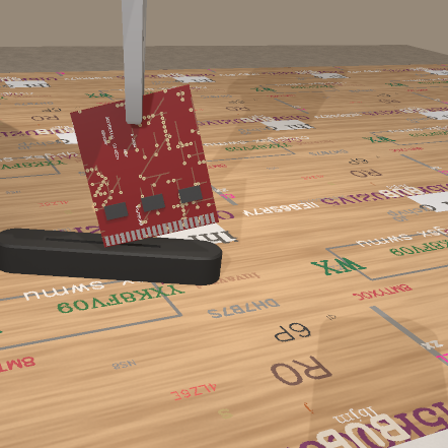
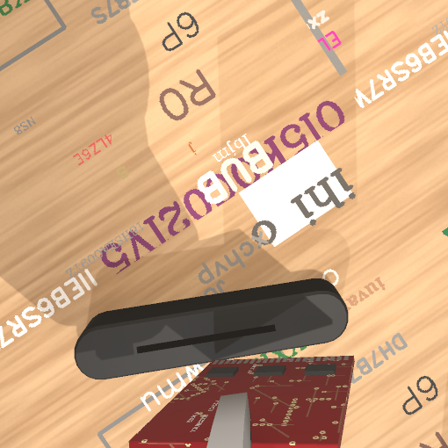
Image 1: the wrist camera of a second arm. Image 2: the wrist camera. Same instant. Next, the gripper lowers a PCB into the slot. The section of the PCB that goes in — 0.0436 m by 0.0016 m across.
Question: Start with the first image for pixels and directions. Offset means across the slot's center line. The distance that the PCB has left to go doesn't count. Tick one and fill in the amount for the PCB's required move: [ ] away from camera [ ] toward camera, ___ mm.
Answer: Away from camera, 7 mm
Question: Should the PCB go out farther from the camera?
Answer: Yes
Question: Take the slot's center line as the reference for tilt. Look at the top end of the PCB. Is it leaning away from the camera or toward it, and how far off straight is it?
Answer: Away from the camera, 14 degrees
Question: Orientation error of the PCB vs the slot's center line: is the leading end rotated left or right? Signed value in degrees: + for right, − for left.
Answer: 16
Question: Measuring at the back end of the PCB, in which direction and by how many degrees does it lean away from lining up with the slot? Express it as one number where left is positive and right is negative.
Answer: +16°
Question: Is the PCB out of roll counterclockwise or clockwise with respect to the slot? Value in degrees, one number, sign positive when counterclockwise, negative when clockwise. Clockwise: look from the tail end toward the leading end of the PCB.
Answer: 0
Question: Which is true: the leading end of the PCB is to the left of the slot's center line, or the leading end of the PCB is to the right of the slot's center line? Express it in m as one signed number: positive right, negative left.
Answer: 0.022
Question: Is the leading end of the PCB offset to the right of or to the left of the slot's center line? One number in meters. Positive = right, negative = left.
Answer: 0.022
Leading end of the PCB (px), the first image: [161, 234]
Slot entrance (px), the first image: [103, 242]
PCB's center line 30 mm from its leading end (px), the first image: [142, 155]
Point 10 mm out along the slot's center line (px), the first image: [103, 218]
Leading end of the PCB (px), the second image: [281, 360]
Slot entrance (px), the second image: [206, 338]
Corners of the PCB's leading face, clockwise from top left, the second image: [214, 359], [352, 355], [353, 361], [214, 365]
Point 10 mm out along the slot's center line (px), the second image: [204, 355]
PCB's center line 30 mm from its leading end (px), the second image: [254, 403]
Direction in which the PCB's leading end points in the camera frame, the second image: [0.28, 0.18, 0.94]
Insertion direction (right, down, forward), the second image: [-0.04, 0.01, 1.00]
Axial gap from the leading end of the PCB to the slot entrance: 0.008 m
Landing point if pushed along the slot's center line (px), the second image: [278, 347]
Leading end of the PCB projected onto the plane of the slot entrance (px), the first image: [160, 253]
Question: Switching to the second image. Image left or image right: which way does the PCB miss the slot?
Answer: Image right
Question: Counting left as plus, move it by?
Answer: 23 mm
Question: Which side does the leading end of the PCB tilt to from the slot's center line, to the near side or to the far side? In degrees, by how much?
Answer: Far side, 12°
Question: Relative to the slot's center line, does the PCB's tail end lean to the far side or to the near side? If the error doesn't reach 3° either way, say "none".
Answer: Near side
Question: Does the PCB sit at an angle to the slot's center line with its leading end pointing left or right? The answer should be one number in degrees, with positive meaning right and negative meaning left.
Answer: 18
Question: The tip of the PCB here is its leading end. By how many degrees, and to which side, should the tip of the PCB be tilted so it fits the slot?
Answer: 18° to the left
